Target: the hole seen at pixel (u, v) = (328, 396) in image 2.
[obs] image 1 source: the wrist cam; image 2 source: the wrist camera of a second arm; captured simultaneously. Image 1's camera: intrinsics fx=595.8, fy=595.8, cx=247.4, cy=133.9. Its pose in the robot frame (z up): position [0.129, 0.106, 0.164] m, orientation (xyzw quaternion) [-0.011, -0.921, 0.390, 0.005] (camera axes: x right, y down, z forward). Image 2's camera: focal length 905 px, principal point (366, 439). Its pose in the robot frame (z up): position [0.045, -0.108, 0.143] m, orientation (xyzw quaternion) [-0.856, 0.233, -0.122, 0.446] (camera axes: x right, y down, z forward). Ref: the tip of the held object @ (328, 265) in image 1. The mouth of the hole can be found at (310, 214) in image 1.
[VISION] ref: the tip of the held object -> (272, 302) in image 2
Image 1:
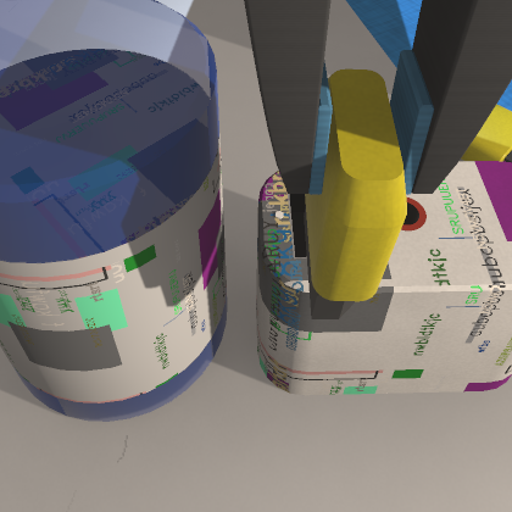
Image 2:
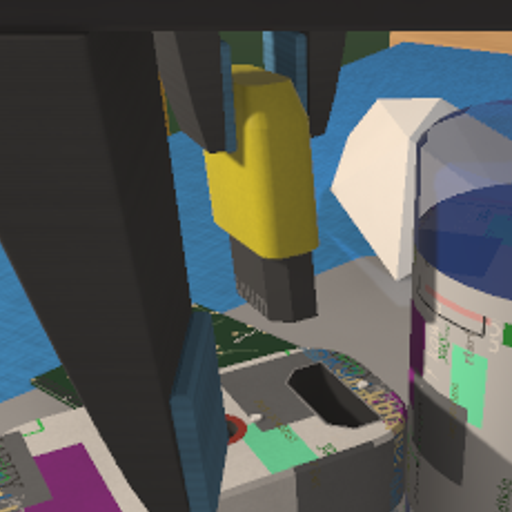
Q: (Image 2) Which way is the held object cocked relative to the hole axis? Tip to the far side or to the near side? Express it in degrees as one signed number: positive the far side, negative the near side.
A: -3.2
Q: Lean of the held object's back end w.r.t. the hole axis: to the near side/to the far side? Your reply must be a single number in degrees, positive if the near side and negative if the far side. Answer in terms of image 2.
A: -3.2
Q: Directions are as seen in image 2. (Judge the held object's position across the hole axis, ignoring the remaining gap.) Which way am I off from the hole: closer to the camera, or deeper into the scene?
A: Deeper into the scene.
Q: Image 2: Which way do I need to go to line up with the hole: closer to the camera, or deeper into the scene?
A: Closer to the camera.
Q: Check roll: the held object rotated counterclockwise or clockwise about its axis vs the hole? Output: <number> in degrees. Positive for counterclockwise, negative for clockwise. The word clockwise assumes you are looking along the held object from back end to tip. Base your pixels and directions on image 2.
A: -1.3
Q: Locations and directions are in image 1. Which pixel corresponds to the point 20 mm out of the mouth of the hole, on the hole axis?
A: (317, 156)
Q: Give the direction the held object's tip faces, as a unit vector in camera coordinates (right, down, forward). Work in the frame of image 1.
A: [-0.02, 0.67, 0.74]
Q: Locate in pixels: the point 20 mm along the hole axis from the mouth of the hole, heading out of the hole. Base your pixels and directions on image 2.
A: (325, 298)
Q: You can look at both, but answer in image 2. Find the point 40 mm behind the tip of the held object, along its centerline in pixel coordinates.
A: (247, 87)
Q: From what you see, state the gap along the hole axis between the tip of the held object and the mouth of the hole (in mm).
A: 10.5 mm
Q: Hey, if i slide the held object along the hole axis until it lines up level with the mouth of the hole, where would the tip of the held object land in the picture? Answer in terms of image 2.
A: (275, 349)
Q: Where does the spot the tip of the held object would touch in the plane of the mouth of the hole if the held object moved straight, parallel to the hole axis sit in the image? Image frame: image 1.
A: (323, 293)
